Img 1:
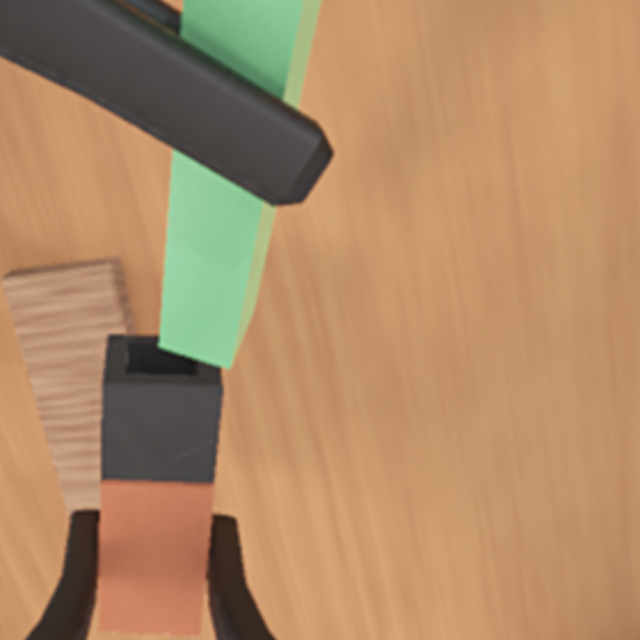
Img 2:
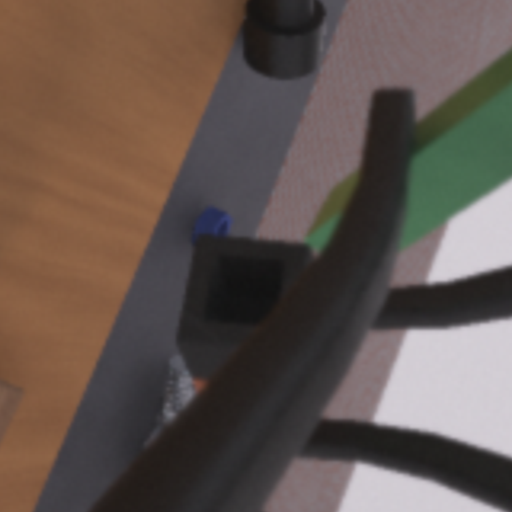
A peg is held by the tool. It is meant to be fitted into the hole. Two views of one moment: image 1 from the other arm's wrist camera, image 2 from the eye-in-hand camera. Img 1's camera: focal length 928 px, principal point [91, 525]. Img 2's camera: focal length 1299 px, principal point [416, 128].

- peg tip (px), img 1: [206, 329]
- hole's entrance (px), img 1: [162, 358]
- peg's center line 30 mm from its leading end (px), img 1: [238, 114]
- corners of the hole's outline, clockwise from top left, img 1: [128, 342], [197, 344], [199, 375], [125, 373]
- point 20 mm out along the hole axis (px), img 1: [170, 202]
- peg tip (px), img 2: [343, 234]
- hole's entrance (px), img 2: [244, 290]
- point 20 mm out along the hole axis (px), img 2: [224, 220]
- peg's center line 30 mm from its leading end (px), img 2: [476, 139]
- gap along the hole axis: 9.7 mm
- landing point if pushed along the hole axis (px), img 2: [347, 267]
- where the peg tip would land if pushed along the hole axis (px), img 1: [200, 406]
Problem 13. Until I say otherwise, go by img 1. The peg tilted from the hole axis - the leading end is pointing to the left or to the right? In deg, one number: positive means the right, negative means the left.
-1
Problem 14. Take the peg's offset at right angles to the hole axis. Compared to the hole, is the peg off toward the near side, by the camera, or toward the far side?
Toward the near side, 12.4 mm.
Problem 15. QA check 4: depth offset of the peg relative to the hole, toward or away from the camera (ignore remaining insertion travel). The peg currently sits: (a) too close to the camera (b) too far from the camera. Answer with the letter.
a
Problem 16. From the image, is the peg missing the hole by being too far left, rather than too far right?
No
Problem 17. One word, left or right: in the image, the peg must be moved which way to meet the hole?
left
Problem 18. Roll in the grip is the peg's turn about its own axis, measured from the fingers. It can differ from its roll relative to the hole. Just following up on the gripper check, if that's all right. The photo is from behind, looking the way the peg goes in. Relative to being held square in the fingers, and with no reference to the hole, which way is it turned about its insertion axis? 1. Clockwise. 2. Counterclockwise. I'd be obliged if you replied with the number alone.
1
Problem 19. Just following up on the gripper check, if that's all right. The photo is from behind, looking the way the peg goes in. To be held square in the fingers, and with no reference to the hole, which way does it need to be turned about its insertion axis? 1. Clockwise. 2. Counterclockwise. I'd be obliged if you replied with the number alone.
2
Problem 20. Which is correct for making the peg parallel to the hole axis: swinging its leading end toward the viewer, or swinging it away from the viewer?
toward
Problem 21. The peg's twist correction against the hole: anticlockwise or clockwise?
The twist correction is anticlockwise.
